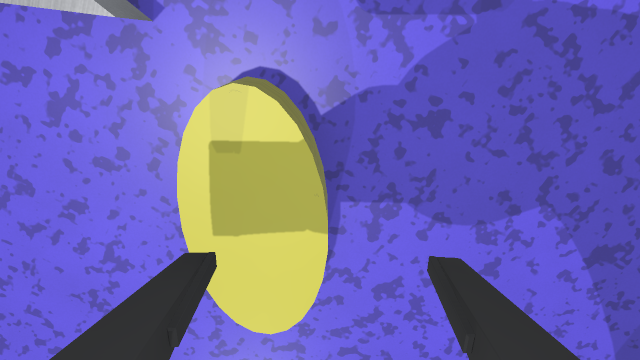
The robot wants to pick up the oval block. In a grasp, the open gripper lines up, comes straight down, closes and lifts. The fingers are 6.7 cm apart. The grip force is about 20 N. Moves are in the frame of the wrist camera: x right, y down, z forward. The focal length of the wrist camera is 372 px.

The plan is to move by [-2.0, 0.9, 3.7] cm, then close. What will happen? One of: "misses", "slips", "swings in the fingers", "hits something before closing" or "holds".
holds

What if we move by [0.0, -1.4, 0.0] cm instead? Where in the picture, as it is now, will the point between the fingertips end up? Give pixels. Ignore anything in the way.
[321, 217]

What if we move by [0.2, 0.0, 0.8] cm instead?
[327, 256]
